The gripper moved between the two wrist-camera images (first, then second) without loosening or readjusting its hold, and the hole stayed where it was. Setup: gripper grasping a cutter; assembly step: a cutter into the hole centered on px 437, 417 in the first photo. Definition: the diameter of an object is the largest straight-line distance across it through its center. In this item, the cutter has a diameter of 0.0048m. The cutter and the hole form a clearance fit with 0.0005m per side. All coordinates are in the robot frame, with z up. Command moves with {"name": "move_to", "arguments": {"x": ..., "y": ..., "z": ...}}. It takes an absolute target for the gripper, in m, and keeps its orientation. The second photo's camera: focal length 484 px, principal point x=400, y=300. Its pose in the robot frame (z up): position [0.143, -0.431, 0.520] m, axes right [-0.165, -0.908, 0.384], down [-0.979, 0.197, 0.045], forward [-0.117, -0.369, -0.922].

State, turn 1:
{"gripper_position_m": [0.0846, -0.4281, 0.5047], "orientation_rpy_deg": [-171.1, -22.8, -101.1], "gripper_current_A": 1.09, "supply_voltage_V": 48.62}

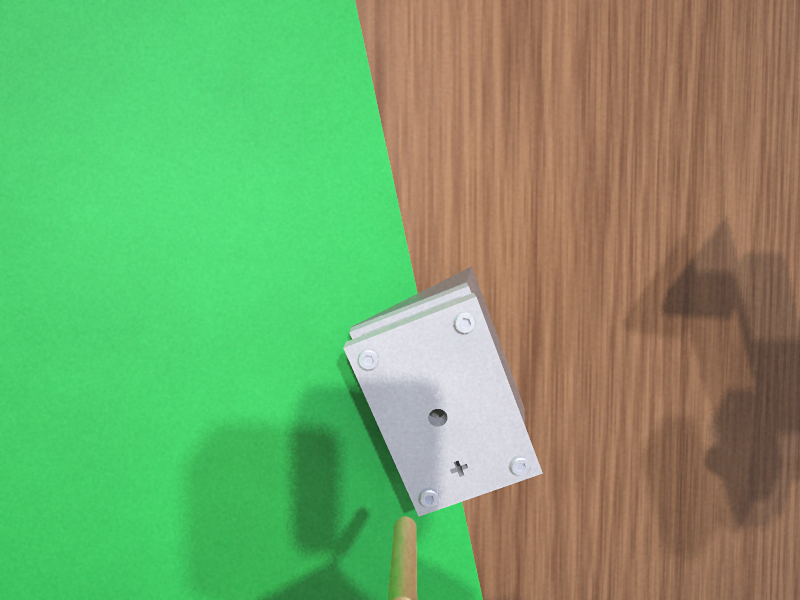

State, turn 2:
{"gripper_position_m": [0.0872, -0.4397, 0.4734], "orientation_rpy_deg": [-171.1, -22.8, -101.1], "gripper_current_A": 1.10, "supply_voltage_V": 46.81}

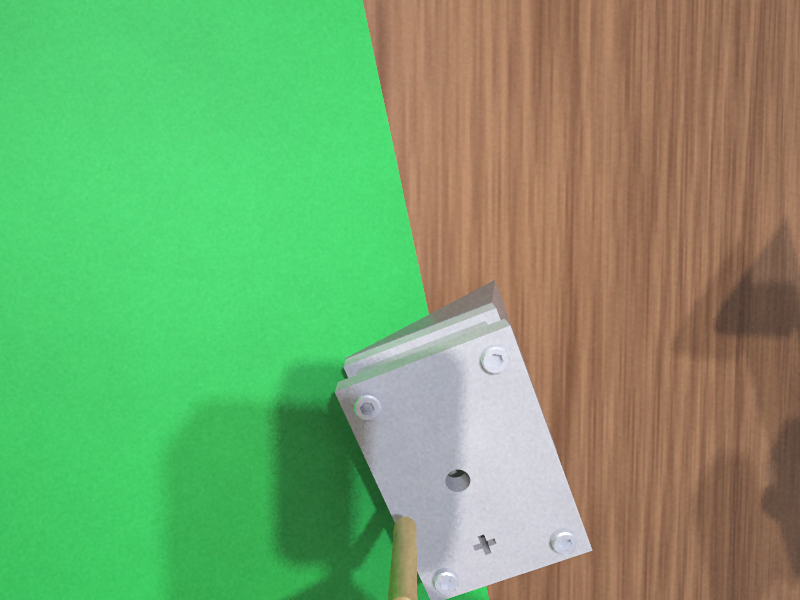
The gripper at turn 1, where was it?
[0.0846, -0.4281, 0.5047]
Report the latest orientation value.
[-171.1, -22.8, -101.1]
